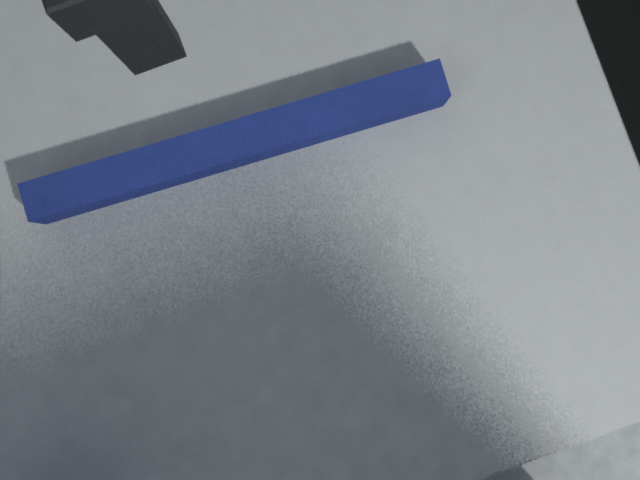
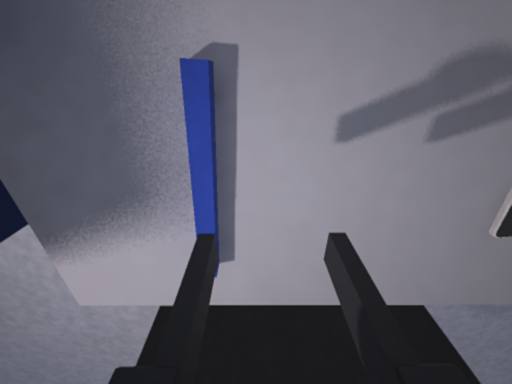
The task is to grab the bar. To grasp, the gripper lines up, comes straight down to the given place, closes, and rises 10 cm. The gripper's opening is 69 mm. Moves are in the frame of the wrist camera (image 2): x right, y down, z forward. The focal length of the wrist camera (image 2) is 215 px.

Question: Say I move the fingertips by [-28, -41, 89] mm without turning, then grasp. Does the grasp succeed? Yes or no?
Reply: No

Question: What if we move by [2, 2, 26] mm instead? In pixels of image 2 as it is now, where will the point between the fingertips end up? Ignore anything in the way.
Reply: [271, 241]

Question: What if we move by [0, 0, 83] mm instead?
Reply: [265, 225]

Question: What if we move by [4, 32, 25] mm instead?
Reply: [273, 281]

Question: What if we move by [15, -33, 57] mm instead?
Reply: [283, 193]

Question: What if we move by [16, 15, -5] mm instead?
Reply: [298, 273]

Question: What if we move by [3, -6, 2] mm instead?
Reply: [276, 236]

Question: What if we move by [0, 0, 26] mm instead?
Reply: [268, 237]

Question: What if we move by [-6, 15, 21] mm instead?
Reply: [260, 260]
